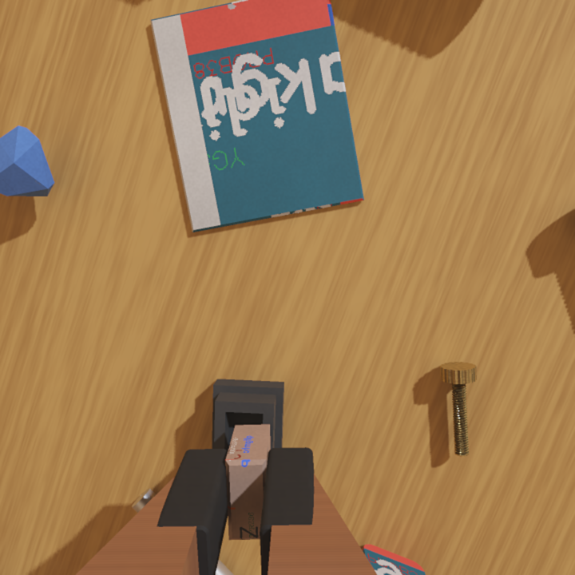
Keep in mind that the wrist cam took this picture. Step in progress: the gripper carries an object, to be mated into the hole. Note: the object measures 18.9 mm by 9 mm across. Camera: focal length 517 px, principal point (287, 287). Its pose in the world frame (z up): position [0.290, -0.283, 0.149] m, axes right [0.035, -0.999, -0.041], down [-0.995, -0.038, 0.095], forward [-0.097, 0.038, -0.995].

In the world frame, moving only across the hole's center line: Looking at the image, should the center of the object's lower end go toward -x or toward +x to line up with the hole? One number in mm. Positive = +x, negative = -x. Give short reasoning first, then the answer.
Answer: Move to the right ≈ -3.4 mm, along [-0.23, -0.97, 0.00]
Move further from the camera ≈ -0.6 mm, along [-0.97, 0.23, 0.00]
x: -3.4 × -0.23 + -0.6 × -0.97 = 1.4 mm
Answer: 1.4
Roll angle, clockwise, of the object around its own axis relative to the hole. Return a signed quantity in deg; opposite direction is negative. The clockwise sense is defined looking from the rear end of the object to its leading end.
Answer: -3
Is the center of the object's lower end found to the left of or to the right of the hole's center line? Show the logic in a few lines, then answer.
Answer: Leading end at (253, 457), hole at (243, 448)
Gap along the axis ≈ 2.3 mm
Pushed straight in, it lands at (254, 454)
Its miss has a component of 12.6 px to the right
Scale that way ≈ 3.71 px/mm
Offset = 12.6 / 3.71 = 3.4 mm
Answer: Right
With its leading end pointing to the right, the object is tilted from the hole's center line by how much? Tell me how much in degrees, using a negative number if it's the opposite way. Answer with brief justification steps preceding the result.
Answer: Leading end at (253, 457)
20 mm back along its center line: (247, 496)
If it were straight, that would be at (244, 495)
The difference has a component of 3.5 px to the right
At about 4.41 px/mm, that's 3.5 / 4.41 = 0.8 mm
Its rear end leans asin(0.8 / 20) = 2° that way, so its leading end points to the left
Answer: -2
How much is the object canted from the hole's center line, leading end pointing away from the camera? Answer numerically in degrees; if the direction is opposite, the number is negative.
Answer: 0
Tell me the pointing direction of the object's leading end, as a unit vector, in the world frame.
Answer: [0.01, 0.04, -1.00]
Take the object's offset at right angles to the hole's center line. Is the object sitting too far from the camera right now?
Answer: Yes
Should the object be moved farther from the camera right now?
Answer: No
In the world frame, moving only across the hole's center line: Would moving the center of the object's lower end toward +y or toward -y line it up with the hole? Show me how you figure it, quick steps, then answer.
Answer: Move to the right ≈ -3.4 mm, along [-0.23, -0.97, 0.00]
Move further from the camera ≈ -0.6 mm, along [-0.97, 0.23, 0.00]
y: -3.4 × -0.97 + -0.6 × 0.23 = 3.2 mm
Answer: +y
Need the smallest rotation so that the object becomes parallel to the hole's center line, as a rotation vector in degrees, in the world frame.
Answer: [-2, 1, 0]
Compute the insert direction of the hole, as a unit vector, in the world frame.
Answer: [0.00, 0.00, -1.00]
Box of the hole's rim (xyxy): [223, 411, 263, 485]
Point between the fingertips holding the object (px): (249, 475)
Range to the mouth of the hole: 14.7 cm
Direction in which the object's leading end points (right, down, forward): [0.00, -0.11, 0.99]
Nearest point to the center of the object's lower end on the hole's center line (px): (242, 452)
